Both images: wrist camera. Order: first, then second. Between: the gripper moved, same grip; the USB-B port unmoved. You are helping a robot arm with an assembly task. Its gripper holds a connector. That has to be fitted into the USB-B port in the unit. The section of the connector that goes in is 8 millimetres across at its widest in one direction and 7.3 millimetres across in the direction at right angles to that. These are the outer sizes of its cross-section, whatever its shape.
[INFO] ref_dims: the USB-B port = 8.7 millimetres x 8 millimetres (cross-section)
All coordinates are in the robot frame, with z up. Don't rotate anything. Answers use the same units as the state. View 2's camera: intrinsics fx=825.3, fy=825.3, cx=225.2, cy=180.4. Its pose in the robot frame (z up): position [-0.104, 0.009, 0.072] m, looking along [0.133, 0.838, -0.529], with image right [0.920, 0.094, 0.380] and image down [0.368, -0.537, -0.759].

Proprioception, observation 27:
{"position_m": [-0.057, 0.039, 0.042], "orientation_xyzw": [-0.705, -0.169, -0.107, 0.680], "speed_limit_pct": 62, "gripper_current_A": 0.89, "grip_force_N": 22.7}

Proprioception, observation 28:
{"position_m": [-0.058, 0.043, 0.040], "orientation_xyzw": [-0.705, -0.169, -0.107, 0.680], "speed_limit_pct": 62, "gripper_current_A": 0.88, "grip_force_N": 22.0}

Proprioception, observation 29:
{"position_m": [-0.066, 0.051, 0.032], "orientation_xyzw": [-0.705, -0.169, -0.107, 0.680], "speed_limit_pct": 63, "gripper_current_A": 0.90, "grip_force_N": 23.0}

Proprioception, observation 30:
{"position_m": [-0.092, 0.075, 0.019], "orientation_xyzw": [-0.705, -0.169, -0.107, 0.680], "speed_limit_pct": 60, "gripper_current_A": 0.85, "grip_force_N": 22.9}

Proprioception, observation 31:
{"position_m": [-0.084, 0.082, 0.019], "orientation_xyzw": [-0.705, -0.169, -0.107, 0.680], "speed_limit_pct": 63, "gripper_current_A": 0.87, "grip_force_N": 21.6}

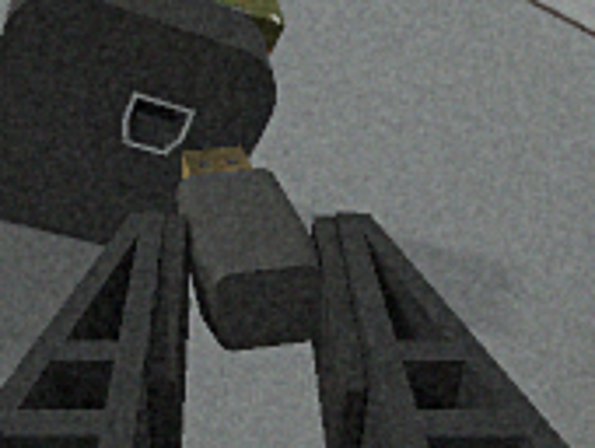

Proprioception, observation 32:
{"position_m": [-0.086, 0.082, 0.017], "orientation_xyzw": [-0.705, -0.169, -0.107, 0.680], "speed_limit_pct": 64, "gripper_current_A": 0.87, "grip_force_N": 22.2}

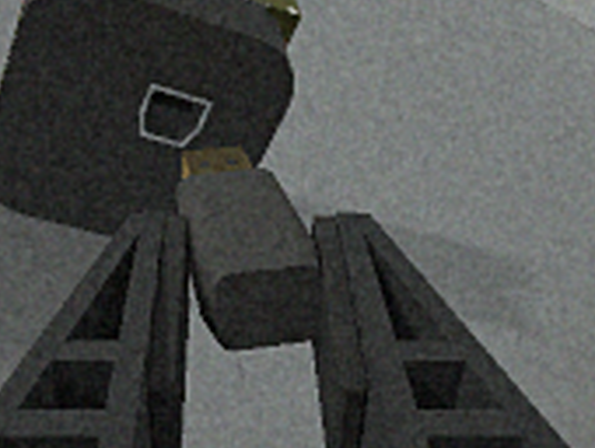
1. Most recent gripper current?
0.87 A

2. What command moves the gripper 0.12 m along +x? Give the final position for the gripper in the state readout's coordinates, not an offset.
[0.034, 0.082, 0.017]

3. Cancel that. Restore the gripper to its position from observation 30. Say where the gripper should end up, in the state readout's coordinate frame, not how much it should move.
[-0.092, 0.075, 0.019]
